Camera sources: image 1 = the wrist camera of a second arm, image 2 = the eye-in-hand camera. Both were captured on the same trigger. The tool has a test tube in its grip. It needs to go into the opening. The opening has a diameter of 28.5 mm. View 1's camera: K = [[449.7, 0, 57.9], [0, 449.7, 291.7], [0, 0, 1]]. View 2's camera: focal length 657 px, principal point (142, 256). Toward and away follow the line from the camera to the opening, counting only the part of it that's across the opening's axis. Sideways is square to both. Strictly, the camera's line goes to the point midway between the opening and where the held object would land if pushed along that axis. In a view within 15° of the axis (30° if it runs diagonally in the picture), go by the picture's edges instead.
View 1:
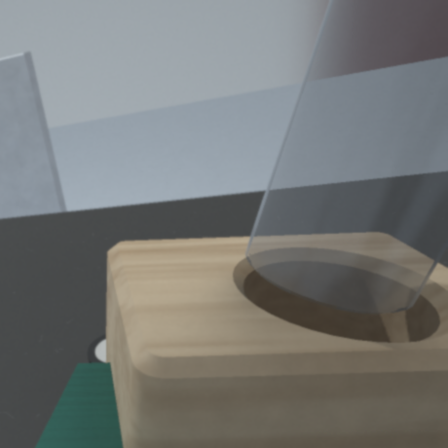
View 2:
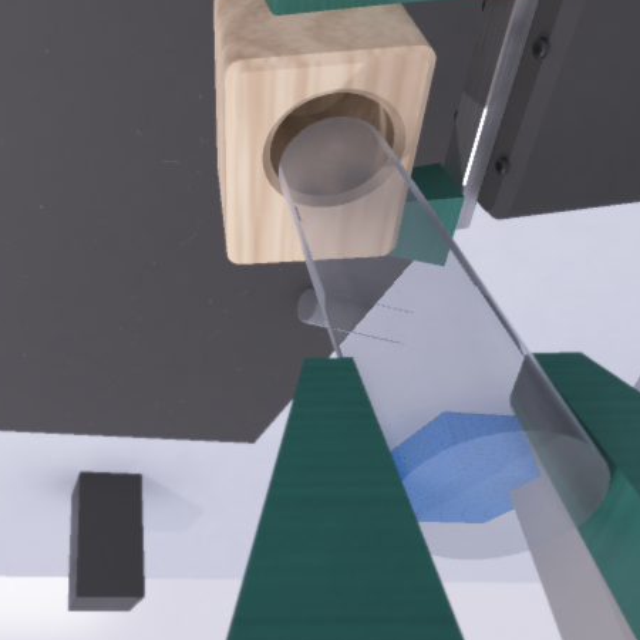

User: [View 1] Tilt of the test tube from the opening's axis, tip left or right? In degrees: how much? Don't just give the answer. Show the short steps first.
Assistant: Tip at (322, 276)
30 mm back along its center line: (411, 75)
If it were straight, that would be at (377, 74)
The difference has a component of 34.6 px right
At about 9.15 px/mm, that's 34.6 / 9.15 = 3.8 mm
Its rear end leans asin(3.8 / 30) = 7° that way, so its tip points left
Answer: 7 degrees left
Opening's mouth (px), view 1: (336, 286)
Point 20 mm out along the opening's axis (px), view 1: (372, 163)
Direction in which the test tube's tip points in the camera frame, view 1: [-0.10, 0.86, 0.49]
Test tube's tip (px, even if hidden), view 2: (332, 165)
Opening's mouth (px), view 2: (333, 152)
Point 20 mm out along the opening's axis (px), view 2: (351, 205)
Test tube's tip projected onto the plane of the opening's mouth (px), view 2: (331, 161)
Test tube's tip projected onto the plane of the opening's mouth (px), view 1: (320, 286)
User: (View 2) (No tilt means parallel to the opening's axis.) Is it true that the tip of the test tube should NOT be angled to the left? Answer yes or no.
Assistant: yes
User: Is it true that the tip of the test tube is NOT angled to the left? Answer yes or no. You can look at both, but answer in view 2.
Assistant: no
